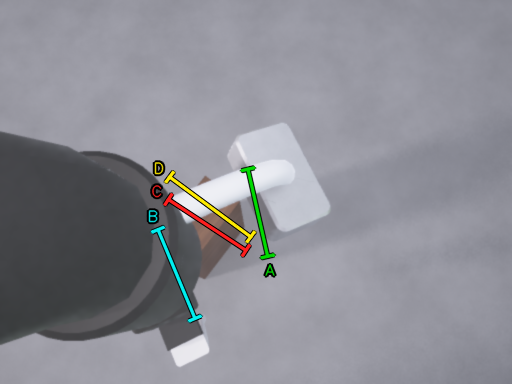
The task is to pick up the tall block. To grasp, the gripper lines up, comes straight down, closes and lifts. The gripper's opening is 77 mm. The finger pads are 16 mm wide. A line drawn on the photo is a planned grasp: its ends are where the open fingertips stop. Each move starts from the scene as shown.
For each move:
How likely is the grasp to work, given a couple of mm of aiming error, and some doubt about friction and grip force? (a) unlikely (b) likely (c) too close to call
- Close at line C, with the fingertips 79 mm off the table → b
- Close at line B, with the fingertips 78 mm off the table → a
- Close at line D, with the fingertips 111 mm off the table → b
